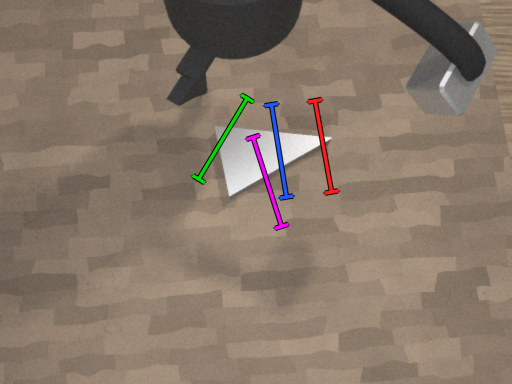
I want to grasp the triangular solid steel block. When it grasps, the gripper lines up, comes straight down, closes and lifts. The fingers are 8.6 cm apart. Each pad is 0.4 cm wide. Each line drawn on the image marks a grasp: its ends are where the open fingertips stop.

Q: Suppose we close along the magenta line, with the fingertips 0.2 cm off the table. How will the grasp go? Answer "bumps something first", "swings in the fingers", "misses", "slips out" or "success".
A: bumps something first
